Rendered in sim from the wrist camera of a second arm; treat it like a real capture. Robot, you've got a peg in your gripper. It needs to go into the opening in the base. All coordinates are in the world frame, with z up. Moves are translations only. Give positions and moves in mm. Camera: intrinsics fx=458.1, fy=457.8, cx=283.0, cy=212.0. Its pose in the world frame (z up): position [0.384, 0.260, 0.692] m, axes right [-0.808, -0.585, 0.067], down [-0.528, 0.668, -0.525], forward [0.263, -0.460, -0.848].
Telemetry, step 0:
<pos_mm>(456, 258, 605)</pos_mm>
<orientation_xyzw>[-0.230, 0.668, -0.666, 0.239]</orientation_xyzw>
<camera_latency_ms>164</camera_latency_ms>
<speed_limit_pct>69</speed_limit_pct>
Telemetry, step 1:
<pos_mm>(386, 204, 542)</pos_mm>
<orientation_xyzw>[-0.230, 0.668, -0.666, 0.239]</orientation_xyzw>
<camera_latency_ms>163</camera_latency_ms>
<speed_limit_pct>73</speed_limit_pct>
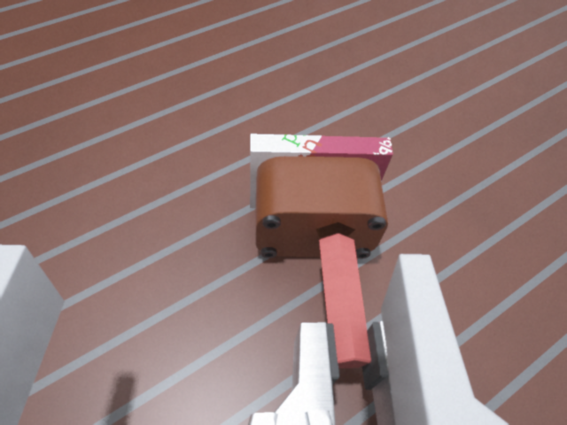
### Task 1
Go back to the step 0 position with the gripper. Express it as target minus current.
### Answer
(70, 54, 63)

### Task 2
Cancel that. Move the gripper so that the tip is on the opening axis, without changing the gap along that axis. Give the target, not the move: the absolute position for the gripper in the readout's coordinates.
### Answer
(386, 204, 542)
